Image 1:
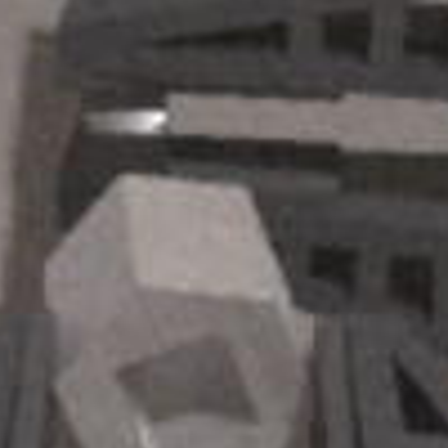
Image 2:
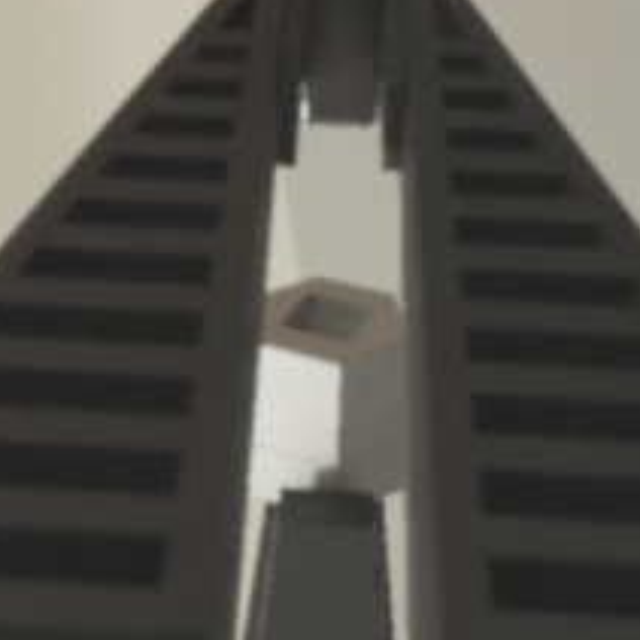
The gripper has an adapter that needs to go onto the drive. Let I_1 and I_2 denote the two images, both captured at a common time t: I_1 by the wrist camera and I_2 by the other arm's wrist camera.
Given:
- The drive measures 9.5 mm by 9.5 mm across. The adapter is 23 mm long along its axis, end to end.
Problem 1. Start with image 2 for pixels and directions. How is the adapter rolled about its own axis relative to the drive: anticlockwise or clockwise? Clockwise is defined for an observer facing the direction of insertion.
anticlockwise
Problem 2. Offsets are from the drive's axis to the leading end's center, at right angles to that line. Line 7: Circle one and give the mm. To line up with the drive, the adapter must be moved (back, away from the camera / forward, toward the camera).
Back, away from the camera, 4.1 mm
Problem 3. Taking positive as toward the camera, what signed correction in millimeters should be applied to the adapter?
-4.1 mm
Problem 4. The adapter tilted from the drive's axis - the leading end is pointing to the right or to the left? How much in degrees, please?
0°
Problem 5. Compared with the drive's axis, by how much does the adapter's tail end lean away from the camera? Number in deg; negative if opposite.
-4
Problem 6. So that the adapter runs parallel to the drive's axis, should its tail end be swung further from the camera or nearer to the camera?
further
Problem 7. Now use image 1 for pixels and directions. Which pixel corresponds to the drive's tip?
(122, 161)
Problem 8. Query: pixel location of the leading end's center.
(166, 276)
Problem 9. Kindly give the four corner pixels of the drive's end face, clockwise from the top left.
(84, 126), (160, 126), (159, 195), (84, 195)
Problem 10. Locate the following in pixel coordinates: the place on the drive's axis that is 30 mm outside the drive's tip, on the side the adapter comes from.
(121, 293)
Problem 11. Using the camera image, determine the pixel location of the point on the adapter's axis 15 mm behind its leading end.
(179, 354)
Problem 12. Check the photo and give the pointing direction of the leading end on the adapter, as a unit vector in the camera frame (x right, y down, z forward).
[-0.01, -0.47, 0.88]
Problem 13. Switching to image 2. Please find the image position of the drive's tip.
(339, 115)
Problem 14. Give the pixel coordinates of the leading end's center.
(327, 317)
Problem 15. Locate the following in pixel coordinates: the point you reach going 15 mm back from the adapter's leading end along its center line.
(324, 417)
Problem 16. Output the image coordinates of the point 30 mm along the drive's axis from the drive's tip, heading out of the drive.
(331, 316)
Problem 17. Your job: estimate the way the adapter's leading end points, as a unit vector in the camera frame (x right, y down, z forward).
[0.02, -0.96, -0.28]
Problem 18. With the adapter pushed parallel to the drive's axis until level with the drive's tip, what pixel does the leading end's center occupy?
(335, 129)
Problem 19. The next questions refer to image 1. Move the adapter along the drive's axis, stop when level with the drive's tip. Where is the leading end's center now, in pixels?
(162, 156)
